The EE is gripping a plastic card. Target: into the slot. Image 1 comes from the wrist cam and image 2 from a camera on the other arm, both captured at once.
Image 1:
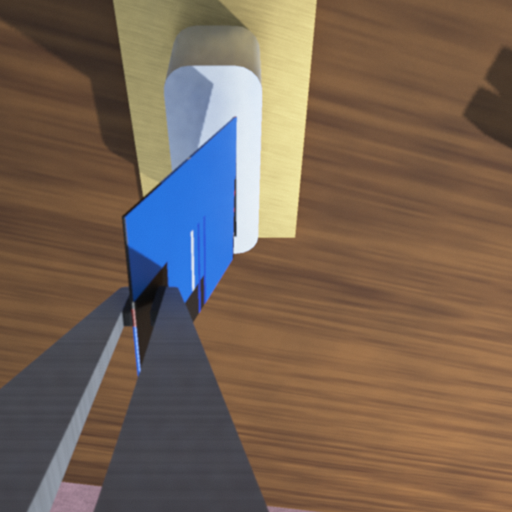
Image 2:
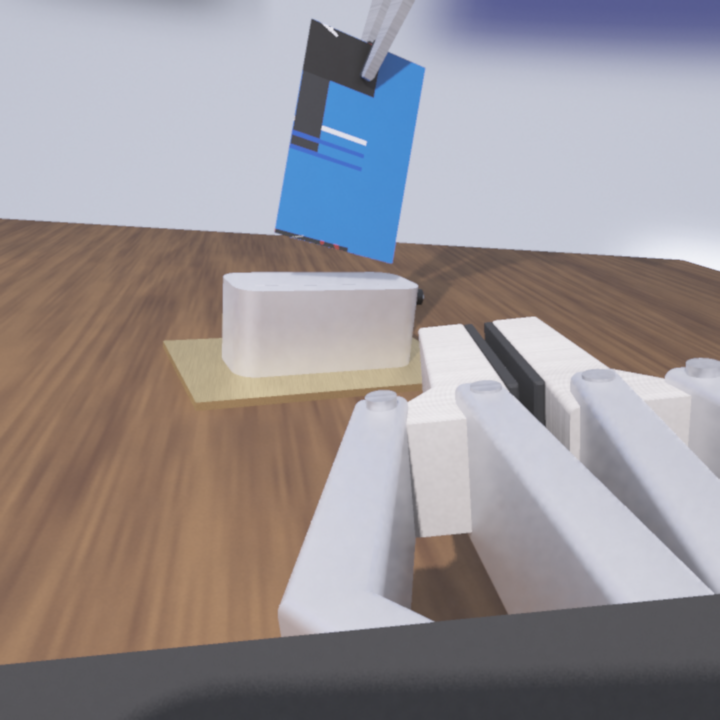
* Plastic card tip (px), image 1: [234, 191]
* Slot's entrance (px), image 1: [234, 182]
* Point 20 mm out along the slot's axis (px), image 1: [234, 213]
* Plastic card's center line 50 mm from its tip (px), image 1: [186, 253]
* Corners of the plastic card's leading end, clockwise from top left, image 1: [234, 120], [237, 120], [233, 253], [231, 253]
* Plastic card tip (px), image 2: [335, 249]
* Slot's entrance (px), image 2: [319, 284]
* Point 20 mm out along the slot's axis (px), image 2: [322, 236]
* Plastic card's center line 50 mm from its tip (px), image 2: [356, 129]
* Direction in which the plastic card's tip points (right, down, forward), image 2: [-0.17, 0.99, -0.01]
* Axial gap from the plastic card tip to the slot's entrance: 15 mm
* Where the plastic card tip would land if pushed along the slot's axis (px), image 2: [333, 284]
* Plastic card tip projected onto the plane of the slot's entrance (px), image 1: [234, 169]
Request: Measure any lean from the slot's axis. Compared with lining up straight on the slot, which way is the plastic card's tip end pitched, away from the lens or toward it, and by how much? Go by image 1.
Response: Away from the lens, 12.8°
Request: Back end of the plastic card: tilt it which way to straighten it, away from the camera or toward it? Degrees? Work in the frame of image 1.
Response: Away from the camera, 12.8°
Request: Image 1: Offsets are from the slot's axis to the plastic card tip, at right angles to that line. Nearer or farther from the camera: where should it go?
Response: farther
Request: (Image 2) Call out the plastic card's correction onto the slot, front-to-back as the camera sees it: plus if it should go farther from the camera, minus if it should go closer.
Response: -2 mm
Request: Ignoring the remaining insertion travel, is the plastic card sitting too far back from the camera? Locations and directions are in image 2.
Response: Yes.
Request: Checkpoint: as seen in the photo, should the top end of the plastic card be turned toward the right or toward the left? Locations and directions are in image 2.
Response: left
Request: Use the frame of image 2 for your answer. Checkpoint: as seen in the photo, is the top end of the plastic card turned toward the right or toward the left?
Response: right
